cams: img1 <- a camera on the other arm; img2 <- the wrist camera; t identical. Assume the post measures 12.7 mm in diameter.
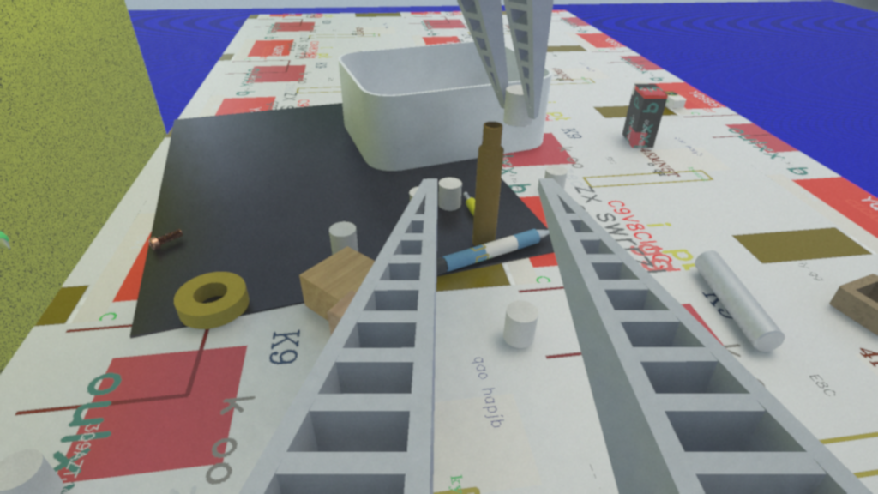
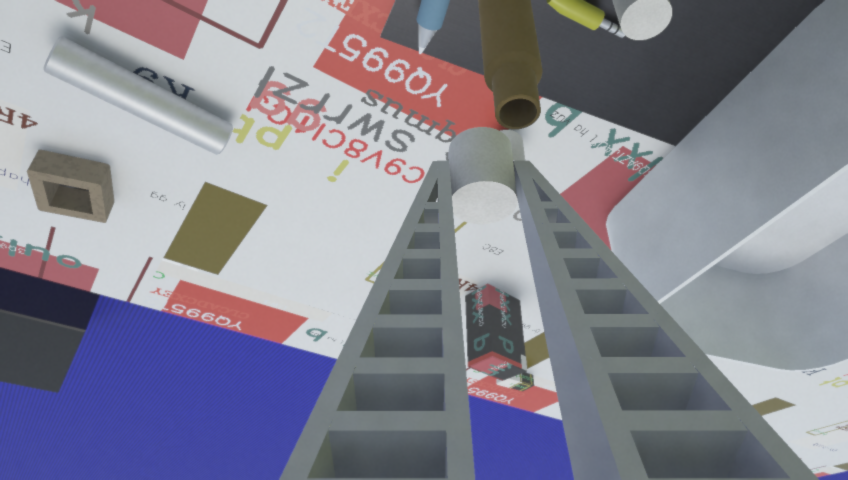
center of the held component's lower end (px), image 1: (517, 121)
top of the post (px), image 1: (493, 124)
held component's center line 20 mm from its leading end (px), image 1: (521, 90)
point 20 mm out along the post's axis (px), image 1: (495, 93)
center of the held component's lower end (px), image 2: (479, 149)
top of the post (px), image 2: (518, 113)
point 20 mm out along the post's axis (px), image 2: (524, 166)
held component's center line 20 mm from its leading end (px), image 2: (483, 202)
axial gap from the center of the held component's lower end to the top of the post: 1.9 mm
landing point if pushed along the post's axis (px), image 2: (479, 144)
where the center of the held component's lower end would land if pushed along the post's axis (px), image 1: (517, 124)
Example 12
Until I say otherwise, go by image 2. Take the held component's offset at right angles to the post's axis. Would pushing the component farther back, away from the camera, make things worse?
Yes
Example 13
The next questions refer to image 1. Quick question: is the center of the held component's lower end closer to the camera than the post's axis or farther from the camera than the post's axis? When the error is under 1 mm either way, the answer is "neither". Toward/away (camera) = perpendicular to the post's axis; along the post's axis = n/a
farther
